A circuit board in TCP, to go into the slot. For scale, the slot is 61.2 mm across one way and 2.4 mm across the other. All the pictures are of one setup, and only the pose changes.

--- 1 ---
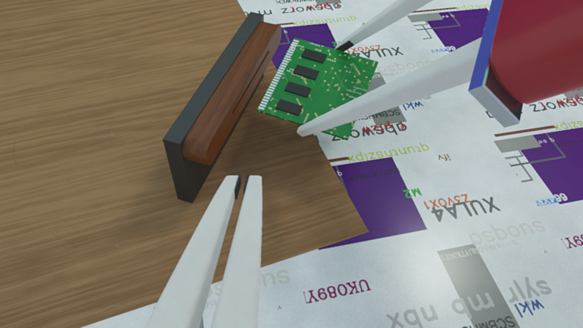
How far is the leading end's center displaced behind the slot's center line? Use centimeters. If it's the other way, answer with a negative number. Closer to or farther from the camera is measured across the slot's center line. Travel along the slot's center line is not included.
0.89
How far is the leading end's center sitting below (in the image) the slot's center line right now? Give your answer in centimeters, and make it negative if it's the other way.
-0.78
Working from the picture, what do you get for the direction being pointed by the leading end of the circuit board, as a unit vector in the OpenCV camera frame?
[-0.93, -0.32, 0.18]

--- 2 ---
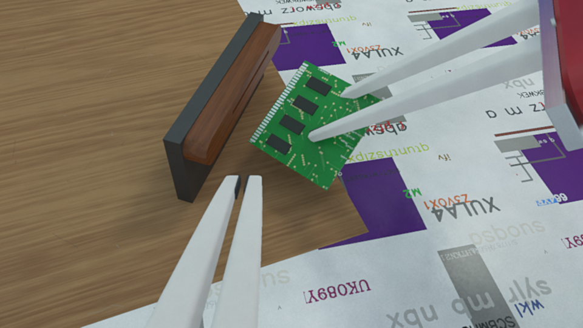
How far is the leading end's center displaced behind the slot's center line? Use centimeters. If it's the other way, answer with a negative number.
0.05
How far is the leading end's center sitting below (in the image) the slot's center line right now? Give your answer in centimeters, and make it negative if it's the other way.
0.83
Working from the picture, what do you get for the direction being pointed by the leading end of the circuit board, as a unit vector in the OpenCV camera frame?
[-0.80, -0.50, 0.33]

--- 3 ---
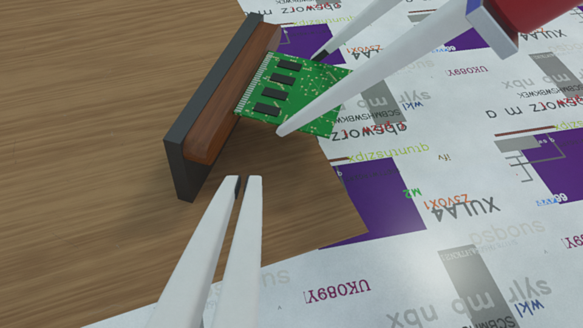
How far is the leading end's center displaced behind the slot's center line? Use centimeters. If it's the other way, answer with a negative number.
0.00
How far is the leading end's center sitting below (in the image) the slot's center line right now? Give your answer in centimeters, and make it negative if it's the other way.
0.00
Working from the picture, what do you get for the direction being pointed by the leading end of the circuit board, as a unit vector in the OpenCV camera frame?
[-0.95, -0.26, 0.16]

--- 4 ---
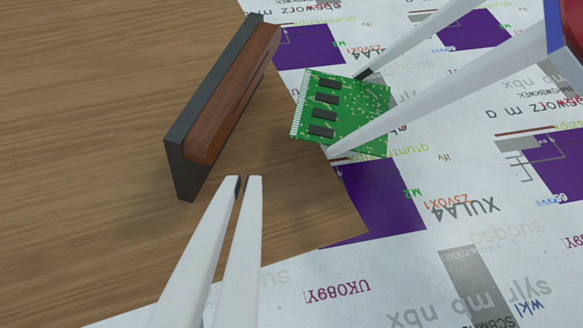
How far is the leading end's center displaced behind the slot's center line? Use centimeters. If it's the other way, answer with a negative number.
0.45
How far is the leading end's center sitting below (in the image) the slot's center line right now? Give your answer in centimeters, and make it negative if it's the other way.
0.52
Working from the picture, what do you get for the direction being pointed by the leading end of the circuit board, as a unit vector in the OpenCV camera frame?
[-0.98, -0.22, 0.01]

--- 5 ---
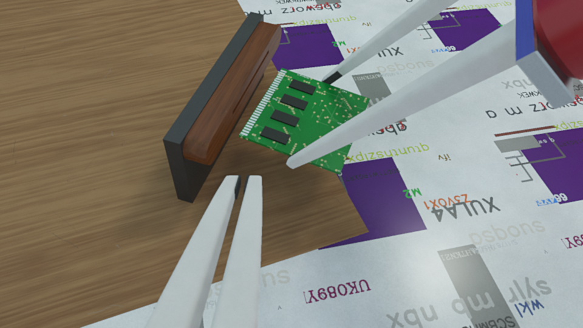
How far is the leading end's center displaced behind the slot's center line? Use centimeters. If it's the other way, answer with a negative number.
-1.81
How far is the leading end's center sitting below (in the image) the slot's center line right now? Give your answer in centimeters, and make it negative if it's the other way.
0.98
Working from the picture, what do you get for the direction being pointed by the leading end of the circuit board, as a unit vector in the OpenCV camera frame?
[-0.93, -0.35, 0.13]

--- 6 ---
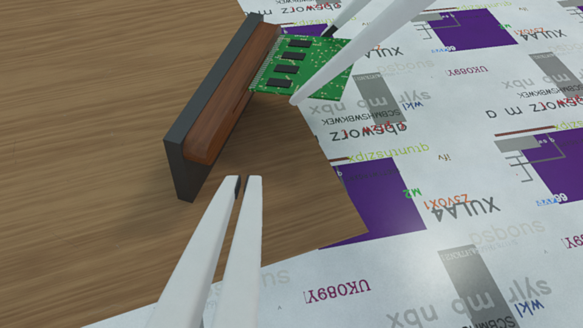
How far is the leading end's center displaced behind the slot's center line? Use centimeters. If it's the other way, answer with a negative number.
1.79
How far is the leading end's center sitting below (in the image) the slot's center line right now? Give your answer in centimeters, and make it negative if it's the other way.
-1.34
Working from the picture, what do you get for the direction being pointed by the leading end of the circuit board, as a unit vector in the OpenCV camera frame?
[-0.94, -0.15, 0.29]

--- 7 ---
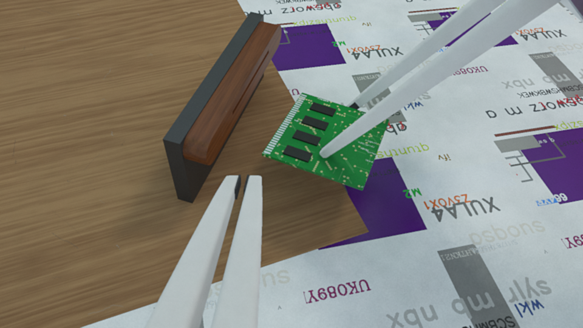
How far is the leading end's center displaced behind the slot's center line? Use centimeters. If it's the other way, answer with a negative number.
-1.03
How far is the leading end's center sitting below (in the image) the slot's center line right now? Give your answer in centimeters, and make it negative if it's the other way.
1.90
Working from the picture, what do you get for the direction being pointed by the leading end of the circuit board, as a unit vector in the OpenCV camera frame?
[-0.93, -0.32, 0.20]

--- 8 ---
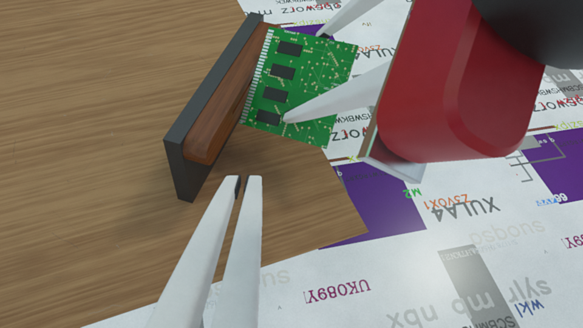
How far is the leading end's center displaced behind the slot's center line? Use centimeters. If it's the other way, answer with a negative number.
-0.20
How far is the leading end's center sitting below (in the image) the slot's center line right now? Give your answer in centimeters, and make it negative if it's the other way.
-0.31
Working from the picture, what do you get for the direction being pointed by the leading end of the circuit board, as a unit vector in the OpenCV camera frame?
[-0.90, -0.28, 0.32]
